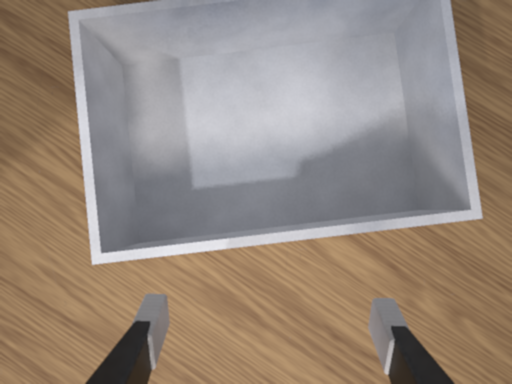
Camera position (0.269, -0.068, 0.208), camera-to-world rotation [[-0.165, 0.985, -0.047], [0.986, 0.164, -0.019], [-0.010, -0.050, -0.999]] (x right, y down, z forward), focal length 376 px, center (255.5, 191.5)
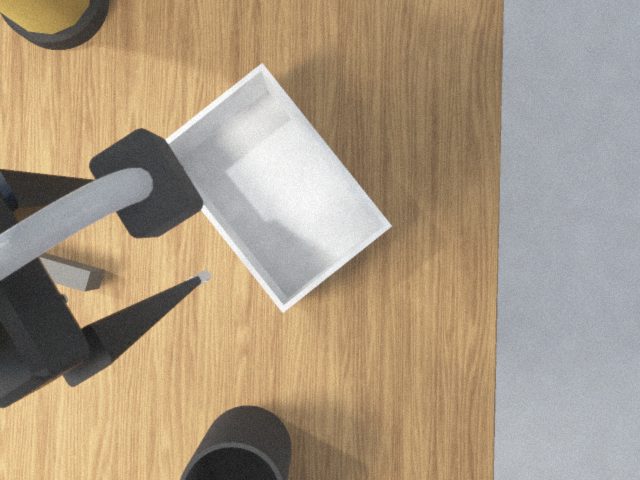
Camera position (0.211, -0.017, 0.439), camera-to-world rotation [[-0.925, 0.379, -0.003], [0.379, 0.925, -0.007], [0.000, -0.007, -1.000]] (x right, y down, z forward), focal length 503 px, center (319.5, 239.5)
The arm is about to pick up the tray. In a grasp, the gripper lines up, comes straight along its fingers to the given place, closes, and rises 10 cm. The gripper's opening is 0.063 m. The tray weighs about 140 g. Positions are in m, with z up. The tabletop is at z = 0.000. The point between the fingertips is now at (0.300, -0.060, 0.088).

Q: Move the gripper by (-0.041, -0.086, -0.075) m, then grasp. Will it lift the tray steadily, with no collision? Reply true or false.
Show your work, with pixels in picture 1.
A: Open fingertips: (56, 164) and (176, 166)
Their height above the table: 0.012 m
Way in: clear.
The fingers overlap it by 0.047 m from their tips.
Width at the pads: 0.005 m
Once gripped, the pads press on it head-on.
Weight: about 140 g
Center of mass: (269, 130)
The pads can hold that.
Answer: true

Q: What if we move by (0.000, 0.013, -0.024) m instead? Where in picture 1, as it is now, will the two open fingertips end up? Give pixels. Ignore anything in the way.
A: (219, 298) and (386, 301)
